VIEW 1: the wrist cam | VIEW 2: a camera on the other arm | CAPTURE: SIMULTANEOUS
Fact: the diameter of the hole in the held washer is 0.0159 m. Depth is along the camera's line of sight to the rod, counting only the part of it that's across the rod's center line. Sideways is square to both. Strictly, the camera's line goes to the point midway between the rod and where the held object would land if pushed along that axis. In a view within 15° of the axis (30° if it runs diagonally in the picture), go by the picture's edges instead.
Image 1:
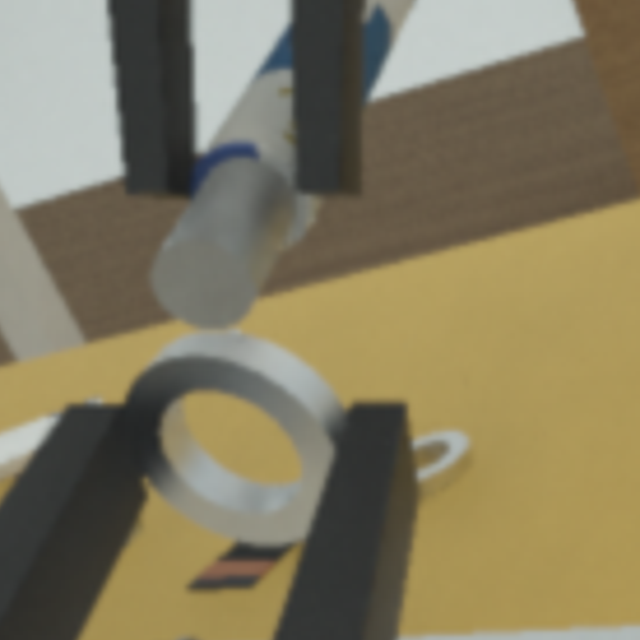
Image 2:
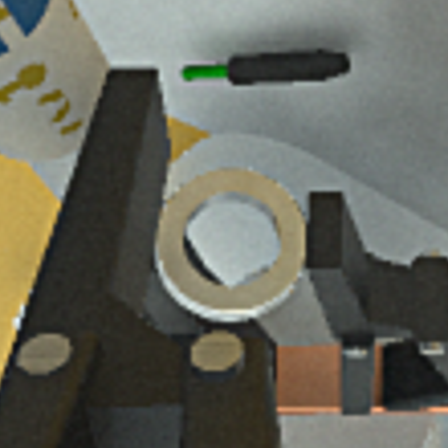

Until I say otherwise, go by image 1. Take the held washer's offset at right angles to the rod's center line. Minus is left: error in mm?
12.0 mm

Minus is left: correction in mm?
-12.0 mm

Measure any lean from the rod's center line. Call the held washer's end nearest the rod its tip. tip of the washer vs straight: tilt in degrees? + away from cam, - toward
-7°

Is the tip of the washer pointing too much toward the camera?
Yes

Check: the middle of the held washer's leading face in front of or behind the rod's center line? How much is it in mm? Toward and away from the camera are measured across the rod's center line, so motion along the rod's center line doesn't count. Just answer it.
In front, 7.9 mm

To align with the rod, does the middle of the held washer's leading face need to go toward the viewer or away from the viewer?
Away

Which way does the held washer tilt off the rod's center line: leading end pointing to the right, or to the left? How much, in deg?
Right, 10°

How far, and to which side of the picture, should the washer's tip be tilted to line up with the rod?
10° to the left

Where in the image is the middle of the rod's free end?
[203, 285]

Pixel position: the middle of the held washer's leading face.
[252, 427]

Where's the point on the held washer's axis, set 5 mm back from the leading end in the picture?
[231, 454]

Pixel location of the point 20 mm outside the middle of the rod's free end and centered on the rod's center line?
[155, 371]

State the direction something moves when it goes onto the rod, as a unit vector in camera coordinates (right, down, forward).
[0.02, -0.58, 0.82]

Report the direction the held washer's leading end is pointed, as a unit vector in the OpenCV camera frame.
[0.23, -0.57, 0.79]

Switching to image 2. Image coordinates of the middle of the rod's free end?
[94, 167]

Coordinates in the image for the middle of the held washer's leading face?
[232, 238]

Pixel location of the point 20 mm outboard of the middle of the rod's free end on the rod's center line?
[128, 213]

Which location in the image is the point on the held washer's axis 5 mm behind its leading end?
[231, 247]

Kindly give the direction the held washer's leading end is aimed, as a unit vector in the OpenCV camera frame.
[0.18, -0.41, -0.90]

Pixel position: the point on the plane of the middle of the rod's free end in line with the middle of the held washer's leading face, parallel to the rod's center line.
[196, 168]

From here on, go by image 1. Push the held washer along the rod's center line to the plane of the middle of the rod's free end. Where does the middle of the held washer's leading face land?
[314, 282]

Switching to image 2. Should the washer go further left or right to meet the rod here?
left

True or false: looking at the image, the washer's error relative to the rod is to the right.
True
